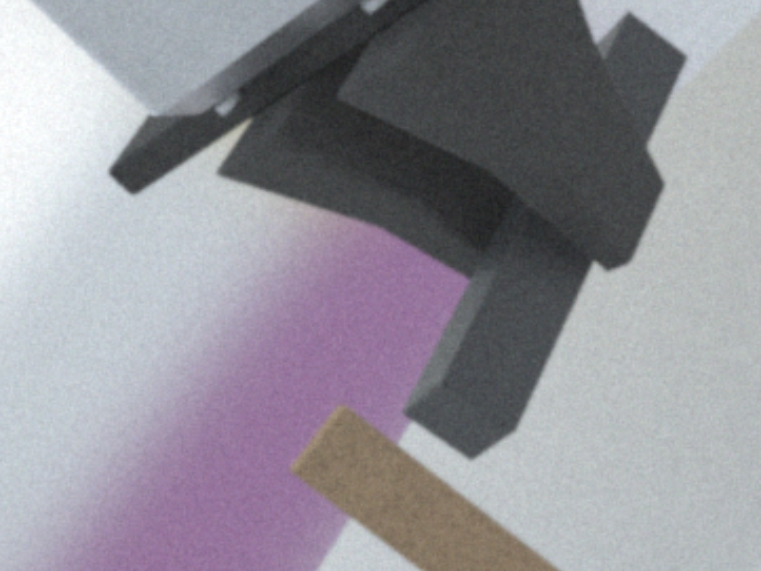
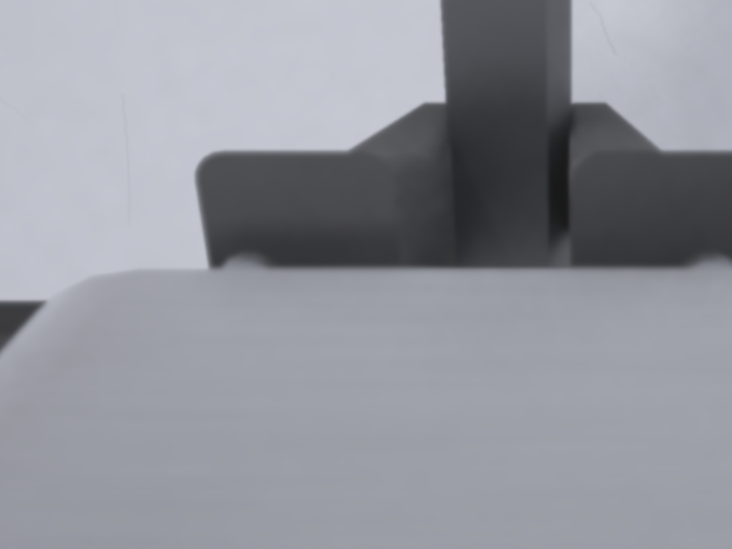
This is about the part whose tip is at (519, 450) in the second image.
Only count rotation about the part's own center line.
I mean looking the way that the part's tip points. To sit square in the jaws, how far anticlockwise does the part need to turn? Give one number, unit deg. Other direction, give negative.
13
